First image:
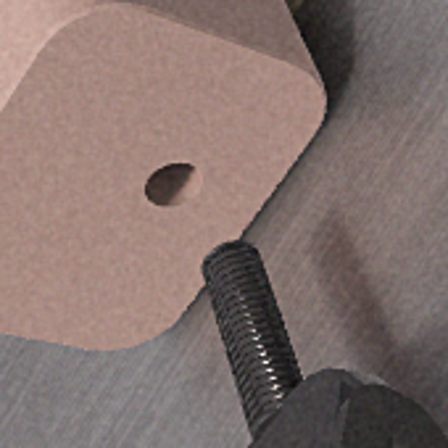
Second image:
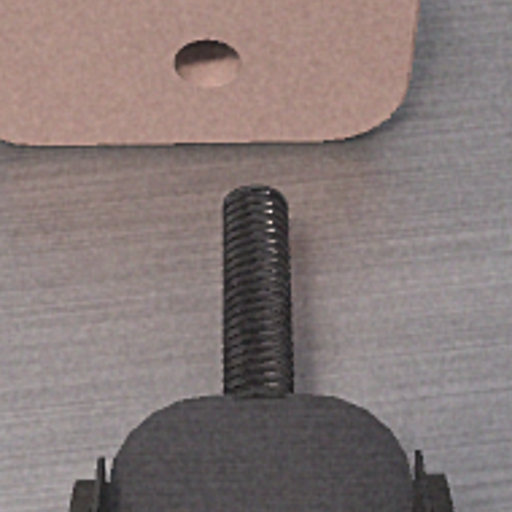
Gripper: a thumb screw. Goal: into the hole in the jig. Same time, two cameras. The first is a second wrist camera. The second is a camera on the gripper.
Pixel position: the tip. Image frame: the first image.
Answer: (230, 260)
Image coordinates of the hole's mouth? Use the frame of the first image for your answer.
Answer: (173, 185)
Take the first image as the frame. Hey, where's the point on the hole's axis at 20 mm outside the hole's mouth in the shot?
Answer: (203, 286)
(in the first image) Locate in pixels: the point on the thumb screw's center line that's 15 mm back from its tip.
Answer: (258, 348)
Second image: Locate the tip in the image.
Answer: (255, 203)
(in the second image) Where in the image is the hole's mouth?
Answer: (207, 63)
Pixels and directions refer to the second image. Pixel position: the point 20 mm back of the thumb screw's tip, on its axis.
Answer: (257, 351)
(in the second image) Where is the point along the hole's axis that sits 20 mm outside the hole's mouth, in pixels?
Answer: (207, 197)
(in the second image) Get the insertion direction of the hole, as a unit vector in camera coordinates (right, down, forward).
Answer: [-0.02, -0.91, 0.41]
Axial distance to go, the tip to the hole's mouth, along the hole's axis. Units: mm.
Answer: 21 mm
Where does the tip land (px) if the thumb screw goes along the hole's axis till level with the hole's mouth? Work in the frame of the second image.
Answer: (252, 66)
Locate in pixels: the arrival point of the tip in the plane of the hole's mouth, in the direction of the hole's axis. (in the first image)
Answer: (197, 157)
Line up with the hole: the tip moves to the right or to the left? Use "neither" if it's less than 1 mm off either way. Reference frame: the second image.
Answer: left
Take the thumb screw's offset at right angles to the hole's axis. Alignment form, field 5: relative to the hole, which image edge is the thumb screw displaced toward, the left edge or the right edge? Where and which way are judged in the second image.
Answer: Right edge
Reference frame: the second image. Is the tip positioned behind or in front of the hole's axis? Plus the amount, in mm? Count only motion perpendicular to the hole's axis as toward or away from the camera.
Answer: 0 mm
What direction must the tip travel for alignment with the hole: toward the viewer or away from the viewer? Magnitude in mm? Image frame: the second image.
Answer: 0 mm
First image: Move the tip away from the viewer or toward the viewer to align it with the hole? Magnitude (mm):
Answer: 4 mm away
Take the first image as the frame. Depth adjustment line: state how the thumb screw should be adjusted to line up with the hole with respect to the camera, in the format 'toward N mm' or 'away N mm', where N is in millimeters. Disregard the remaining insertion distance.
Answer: away 4 mm
